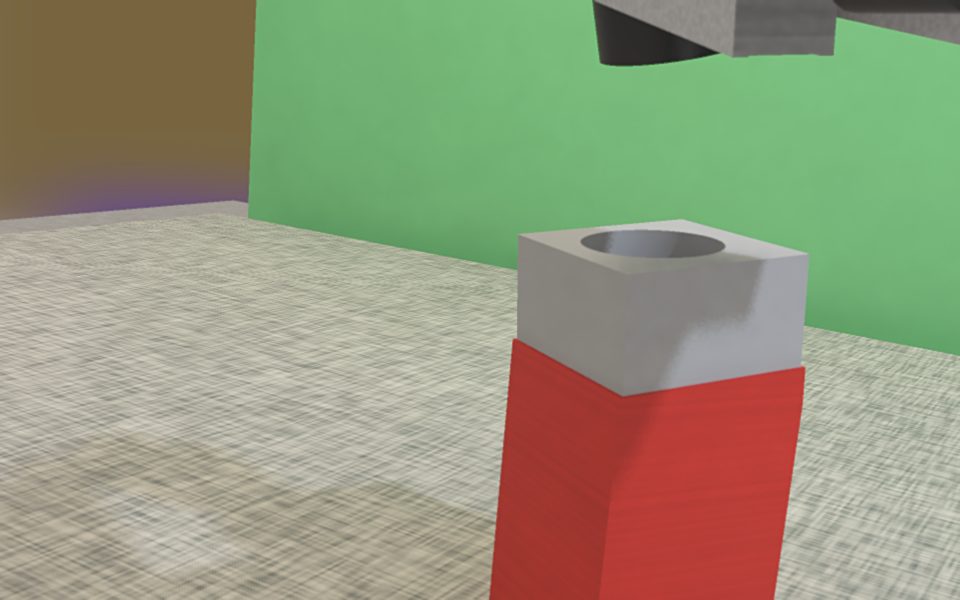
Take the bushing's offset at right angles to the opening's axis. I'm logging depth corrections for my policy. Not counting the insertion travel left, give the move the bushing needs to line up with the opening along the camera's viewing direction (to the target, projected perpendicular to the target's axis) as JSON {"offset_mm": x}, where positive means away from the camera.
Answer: {"offset_mm": 3}

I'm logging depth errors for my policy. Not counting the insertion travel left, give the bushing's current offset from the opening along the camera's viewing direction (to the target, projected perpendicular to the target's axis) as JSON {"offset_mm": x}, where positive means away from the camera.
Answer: {"offset_mm": -3}

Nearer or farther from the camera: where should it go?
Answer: farther

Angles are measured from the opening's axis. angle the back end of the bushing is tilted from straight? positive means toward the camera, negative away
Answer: +7°

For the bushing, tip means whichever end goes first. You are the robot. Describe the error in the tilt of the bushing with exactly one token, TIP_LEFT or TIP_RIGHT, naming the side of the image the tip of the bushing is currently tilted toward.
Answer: TIP_RIGHT

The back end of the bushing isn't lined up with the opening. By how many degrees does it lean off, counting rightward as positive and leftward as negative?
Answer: -8°

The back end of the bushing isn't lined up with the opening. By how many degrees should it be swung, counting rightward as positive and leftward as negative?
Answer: +8°

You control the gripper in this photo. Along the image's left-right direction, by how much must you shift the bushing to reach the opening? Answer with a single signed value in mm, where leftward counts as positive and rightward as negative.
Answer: +3 mm

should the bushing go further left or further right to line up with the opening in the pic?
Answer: further left
